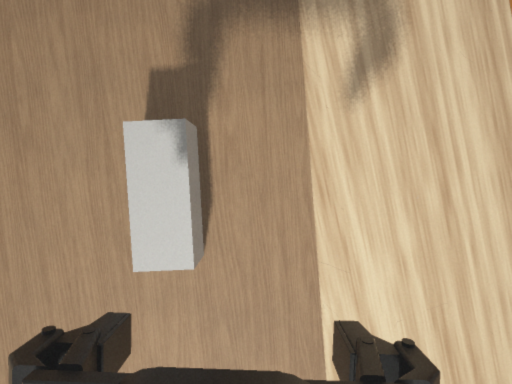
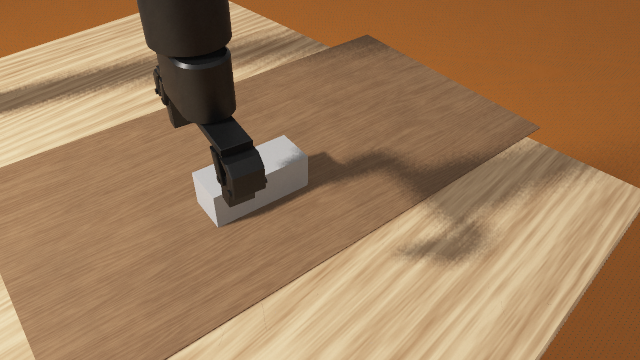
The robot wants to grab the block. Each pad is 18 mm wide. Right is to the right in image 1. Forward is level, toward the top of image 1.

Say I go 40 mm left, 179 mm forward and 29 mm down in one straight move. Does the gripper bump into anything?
No.
